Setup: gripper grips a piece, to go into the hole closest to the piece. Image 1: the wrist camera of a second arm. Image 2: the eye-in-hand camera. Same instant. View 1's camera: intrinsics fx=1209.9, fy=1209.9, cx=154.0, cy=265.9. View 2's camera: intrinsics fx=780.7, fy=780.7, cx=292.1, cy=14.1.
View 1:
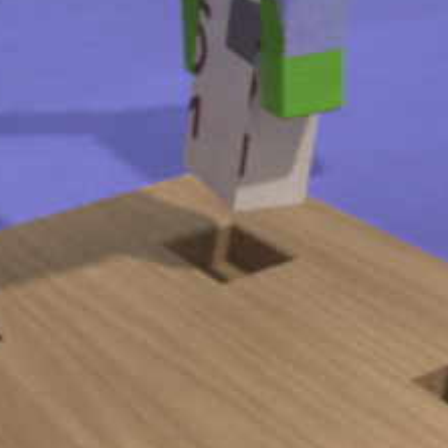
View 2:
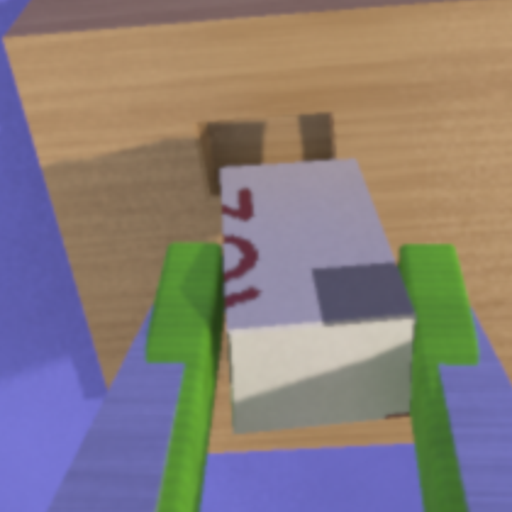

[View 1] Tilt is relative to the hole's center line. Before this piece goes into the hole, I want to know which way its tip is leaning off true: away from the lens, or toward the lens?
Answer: Away from the lens
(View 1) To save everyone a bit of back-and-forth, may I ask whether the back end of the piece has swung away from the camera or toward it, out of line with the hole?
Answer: Toward
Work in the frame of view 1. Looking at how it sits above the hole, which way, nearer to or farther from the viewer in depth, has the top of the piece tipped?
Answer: Toward the viewer
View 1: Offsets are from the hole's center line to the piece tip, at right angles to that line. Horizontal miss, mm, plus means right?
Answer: 3 mm
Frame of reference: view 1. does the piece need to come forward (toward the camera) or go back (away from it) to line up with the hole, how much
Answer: back, 2 mm
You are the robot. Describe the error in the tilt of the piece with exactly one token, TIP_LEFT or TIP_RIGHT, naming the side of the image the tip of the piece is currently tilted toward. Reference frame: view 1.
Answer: TIP_LEFT
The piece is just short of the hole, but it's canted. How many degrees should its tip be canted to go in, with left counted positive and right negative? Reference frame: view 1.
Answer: -11°
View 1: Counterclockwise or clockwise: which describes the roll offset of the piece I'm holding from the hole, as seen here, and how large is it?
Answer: Clockwise, 5°.
